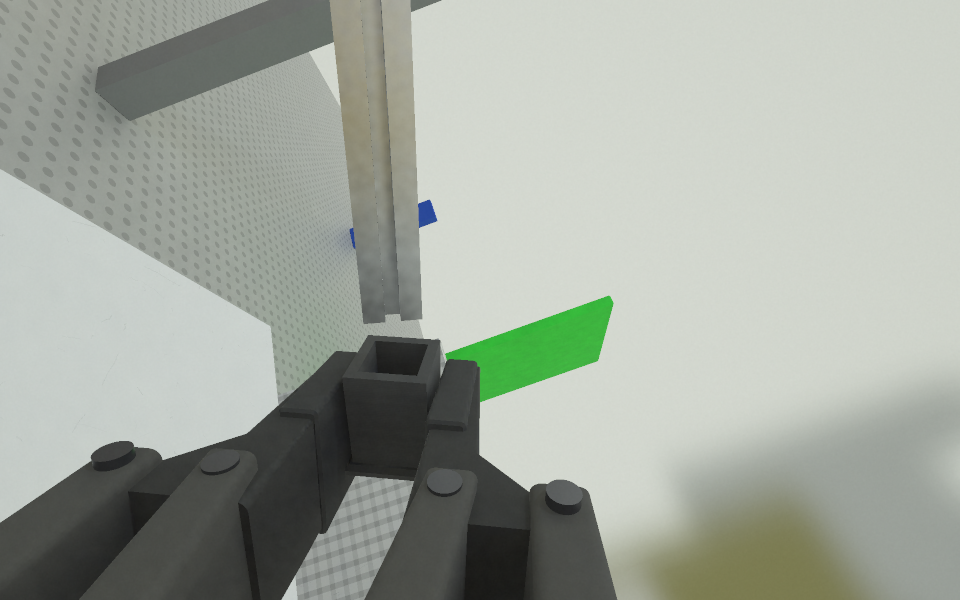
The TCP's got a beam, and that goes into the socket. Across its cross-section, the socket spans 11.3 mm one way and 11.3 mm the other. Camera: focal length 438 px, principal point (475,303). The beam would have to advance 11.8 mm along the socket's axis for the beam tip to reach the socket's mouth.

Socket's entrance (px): (394,357)
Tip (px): (392,308)
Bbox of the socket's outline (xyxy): [357, 340, 428, 375]
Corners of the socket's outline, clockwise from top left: (375,340), (428,344), (417,375), (357,371)
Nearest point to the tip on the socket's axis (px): (391,303)
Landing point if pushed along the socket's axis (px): (395,363)
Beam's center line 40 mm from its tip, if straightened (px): (376,57)
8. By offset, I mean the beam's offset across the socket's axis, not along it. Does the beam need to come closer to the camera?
No.
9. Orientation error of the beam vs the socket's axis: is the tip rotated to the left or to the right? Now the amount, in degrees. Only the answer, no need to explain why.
Right, 0.5 degrees
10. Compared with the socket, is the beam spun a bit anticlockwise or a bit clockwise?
anticlockwise
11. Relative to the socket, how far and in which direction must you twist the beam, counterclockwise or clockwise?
Twist it 17.2° clockwise.
